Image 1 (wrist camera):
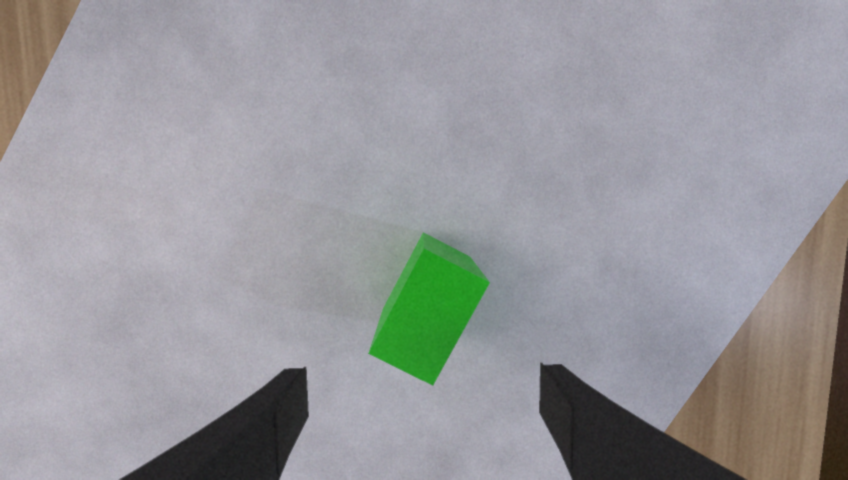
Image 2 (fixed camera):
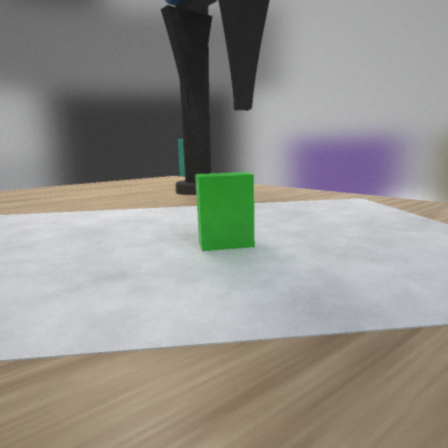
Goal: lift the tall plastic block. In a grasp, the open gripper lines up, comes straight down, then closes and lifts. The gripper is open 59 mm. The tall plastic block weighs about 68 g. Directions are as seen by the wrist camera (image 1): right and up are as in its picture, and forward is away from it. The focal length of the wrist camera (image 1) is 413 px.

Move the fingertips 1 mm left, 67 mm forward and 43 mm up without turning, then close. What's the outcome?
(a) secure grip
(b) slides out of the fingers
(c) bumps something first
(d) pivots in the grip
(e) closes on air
b

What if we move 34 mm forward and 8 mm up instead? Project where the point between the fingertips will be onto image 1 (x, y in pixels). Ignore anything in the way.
(423, 330)

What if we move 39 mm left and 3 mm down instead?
(269, 400)

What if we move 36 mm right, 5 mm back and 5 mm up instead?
(570, 375)

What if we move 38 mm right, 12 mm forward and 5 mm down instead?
(557, 392)

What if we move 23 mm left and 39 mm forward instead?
(357, 348)

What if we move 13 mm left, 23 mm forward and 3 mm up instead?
(380, 351)

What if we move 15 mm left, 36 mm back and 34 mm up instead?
(332, 262)
